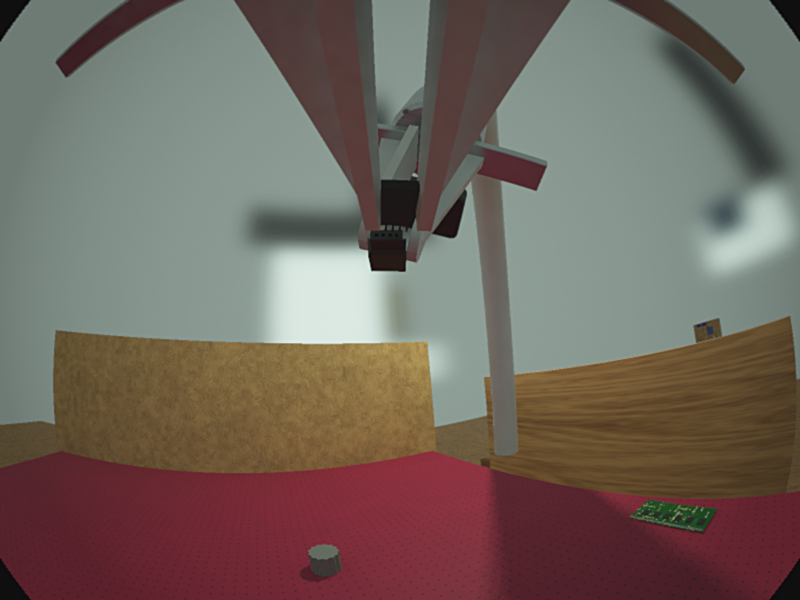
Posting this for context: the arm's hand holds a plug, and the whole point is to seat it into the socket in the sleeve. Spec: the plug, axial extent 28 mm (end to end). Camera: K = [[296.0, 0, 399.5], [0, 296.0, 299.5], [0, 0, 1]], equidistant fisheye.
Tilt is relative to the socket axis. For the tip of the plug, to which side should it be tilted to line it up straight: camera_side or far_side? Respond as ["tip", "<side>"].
["tip", "camera_side"]
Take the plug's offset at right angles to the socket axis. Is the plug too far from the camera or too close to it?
Too far from the camera, by 0.7 mm.
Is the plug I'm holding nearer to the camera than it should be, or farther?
It's farther than it should be.
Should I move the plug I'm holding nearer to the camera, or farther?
I should move it nearer.
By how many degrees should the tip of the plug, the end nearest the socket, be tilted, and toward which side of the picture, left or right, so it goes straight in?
3° to the right
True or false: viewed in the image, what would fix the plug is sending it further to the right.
False
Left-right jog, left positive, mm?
3.6 mm
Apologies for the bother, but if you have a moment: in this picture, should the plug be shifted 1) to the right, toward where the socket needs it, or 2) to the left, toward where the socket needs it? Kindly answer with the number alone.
2
